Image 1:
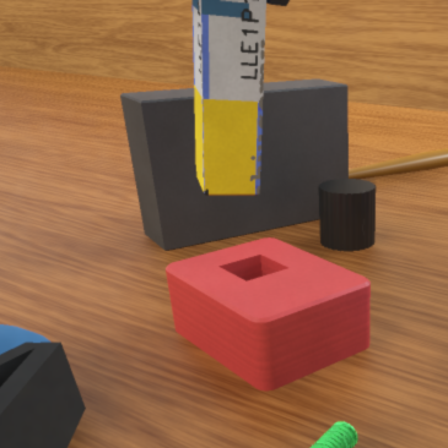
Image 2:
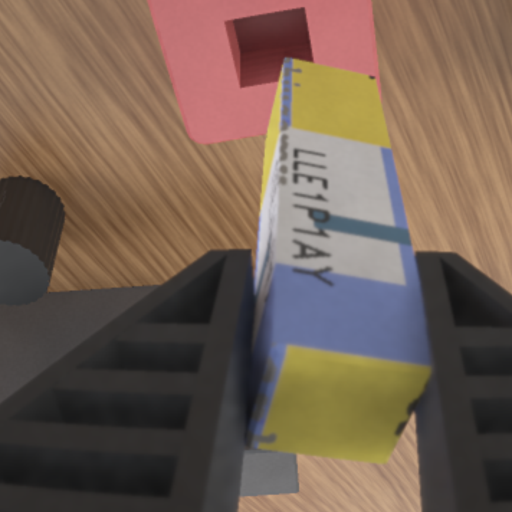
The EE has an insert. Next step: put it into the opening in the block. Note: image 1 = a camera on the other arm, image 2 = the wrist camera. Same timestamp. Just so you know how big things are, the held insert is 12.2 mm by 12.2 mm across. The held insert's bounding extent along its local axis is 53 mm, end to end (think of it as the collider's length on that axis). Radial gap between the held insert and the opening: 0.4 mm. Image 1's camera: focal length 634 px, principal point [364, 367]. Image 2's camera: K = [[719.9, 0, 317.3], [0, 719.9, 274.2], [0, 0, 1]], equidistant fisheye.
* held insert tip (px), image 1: [227, 186]
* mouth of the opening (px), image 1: [253, 267]
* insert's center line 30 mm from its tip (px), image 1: [228, 42]
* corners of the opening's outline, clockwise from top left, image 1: [218, 266], [260, 254], [289, 267], [246, 281]
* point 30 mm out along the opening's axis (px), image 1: [243, 145]
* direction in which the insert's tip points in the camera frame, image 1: [-0.13, 0.81, 0.57]
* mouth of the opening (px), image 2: [271, 48]
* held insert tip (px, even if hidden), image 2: [319, 105]
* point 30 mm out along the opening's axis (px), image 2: [278, 158]
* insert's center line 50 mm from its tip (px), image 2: [333, 381]
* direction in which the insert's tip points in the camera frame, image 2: [-0.02, -0.63, 0.78]
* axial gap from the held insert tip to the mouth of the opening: 22.1 mm
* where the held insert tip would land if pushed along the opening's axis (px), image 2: [307, 32]
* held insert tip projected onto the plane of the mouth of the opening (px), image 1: [236, 275]

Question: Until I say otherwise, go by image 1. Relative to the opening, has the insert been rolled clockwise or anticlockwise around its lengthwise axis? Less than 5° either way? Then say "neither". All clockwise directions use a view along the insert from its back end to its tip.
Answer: clockwise

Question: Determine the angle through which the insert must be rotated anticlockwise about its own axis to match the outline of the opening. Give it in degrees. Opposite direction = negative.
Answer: +21.9

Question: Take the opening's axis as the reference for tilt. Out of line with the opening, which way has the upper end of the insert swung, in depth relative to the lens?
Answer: Toward the lens

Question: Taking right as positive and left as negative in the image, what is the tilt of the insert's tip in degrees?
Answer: -6.0°

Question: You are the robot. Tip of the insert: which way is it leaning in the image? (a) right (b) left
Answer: b

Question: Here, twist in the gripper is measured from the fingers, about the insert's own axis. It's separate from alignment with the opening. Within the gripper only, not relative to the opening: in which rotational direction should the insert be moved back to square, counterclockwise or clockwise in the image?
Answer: Counterclockwise

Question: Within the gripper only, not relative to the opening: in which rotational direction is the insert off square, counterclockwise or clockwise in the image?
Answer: Clockwise

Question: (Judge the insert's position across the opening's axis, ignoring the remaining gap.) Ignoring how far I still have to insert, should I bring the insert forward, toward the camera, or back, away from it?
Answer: I should bring it back.
